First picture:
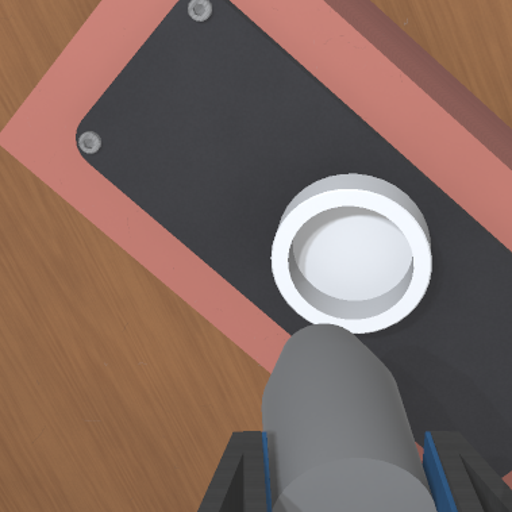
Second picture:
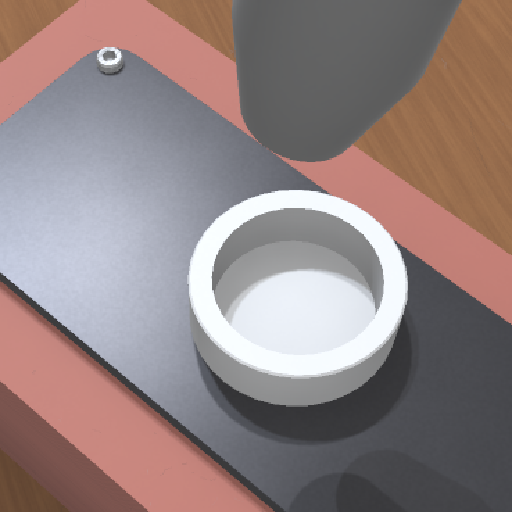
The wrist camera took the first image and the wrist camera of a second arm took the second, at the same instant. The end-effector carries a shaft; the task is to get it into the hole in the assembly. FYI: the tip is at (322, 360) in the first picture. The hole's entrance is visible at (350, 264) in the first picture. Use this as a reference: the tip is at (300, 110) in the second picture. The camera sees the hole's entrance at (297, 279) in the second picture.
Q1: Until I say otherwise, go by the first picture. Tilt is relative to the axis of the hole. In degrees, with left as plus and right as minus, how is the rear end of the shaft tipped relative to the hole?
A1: -10°
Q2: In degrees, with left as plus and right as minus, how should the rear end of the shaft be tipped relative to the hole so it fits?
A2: +10°
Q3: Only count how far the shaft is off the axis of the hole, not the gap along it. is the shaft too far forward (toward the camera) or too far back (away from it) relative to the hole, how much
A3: too far back, 1.6 mm
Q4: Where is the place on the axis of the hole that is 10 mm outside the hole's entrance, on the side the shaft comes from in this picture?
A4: (347, 281)
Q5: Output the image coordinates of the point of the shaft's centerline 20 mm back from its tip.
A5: (333, 418)
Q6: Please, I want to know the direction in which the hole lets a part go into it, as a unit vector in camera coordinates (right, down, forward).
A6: [0.18, -0.34, 0.92]
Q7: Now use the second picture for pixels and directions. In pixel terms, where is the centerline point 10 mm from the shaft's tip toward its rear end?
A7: (320, 59)
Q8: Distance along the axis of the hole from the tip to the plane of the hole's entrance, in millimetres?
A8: 45.0 mm
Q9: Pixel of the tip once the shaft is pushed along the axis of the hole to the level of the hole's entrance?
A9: (280, 284)
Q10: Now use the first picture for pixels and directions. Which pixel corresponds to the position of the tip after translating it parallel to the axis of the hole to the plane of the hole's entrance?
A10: (337, 268)
